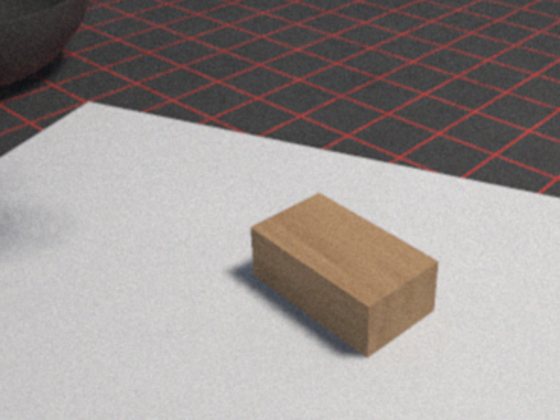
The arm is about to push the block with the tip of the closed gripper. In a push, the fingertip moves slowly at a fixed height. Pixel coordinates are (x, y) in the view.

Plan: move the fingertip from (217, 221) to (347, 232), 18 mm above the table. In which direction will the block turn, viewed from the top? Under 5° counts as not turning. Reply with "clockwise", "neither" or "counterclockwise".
clockwise
